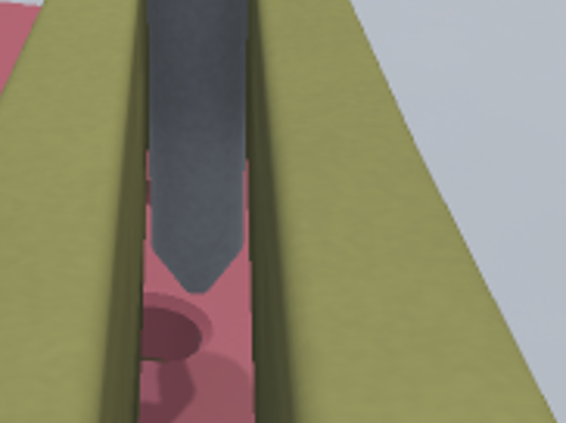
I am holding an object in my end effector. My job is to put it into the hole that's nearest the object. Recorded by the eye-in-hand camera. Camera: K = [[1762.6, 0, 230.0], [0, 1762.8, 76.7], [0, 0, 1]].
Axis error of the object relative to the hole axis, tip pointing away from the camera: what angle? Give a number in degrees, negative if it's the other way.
4

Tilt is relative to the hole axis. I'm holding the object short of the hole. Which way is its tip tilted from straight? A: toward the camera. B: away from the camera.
B

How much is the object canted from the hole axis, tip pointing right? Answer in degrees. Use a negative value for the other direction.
6

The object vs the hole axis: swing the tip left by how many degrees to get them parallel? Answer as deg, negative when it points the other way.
6

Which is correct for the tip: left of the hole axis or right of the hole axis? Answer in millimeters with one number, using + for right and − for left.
3

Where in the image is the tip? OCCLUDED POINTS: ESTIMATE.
(197, 286)

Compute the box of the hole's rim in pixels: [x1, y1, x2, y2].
[105, 298, 202, 355]

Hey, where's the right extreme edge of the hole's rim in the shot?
(202, 331)

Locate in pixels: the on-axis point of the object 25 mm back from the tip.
(197, 32)

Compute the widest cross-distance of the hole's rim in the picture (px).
97 px

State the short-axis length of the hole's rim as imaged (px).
56 px

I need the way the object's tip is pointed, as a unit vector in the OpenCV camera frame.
[-0.01, 0.86, 0.50]

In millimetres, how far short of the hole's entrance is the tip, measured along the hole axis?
5 mm

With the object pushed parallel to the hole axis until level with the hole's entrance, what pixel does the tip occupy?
(190, 337)
